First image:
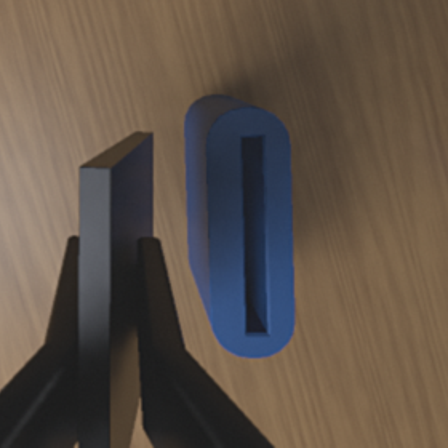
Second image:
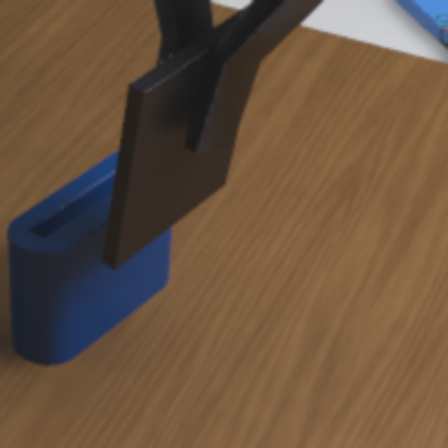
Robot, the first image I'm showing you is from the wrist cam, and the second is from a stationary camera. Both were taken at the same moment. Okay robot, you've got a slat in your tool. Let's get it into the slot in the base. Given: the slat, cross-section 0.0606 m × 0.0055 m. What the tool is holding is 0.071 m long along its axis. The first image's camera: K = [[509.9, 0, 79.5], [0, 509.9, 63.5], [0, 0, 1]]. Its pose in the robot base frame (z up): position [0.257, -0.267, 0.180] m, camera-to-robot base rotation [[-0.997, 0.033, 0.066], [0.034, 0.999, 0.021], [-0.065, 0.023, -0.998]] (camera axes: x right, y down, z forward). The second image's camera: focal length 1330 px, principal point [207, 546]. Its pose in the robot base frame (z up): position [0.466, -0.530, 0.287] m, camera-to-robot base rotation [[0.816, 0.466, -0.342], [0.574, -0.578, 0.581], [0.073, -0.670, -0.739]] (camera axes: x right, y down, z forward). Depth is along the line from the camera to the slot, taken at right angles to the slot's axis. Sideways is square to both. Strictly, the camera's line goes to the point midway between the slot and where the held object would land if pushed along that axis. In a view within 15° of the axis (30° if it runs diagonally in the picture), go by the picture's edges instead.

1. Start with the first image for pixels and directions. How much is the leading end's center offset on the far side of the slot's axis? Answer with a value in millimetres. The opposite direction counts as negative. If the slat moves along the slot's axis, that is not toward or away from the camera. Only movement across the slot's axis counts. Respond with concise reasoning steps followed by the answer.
The first image: leading end at [144, 232], slot at [255, 236]
The second image: leading end at [165, 222], slot at [92, 194]
Let g be the gap along the axis, d the offset away from the first image's camera, and s the offset to the right in the first image
s ≈ -30.0 mm
In the first image it looks -18.5 mm out along the axis: 0.41 g + 0.89 d + 0.19 s = -18.5
In the second image it looks -8.3 mm out along the axis: 0.84 g + 0.53 d + 0.14 s = -8.3
Solving: g = 5.9 mm, d = -17.1 mm
=> -17.1
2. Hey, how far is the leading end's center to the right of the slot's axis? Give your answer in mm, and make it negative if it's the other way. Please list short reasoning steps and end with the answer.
Leading end at [144, 232], slot at [255, 236]
Gap along the axis ≈ 5.8 mm
Pushed straight in, it lands at [143, 225]
Its miss has a component of 96.5 px to the left
Scale that way ≈ 3.22 px/mm
Offset = 96.5 / 3.22 = 30.0 mm
=> -30.0
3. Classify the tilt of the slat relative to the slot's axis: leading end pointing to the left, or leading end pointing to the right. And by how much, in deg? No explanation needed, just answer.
Right, 8°
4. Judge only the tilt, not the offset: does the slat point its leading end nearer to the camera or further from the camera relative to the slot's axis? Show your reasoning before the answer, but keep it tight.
Leading end at [144, 232]
50 mm back along its center line: [115, 299]
If it were straight, that would be at [159, 318]
The difference has a component of 33.3 px nearer to the camera
At about 4.88 px/mm, that's 33.3 / 4.88 = 6.8 mm
Its back end leans asin(6.8 / 50) = 8° that way, so its leading end points further from the camera
=> Further
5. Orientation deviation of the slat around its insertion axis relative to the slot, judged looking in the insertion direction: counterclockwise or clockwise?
clockwise
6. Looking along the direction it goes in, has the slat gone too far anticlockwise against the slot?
No
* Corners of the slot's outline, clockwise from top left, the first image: [241, 137], [263, 136], [268, 334], [247, 334]
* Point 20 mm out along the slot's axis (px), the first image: [275, 262]
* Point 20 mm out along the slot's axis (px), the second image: [93, 144]
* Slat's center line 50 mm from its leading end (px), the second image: [189, 103]
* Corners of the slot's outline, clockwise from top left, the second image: [28, 229], [137, 156], [151, 162], [43, 237]
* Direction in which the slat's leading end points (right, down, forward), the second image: [-0.17, 0.53, 0.83]
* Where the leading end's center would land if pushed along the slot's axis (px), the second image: [164, 236]
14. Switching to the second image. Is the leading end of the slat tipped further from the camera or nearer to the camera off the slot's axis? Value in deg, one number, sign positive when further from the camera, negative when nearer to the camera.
9
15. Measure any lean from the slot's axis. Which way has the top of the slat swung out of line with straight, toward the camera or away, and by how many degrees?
Toward the camera, 9°
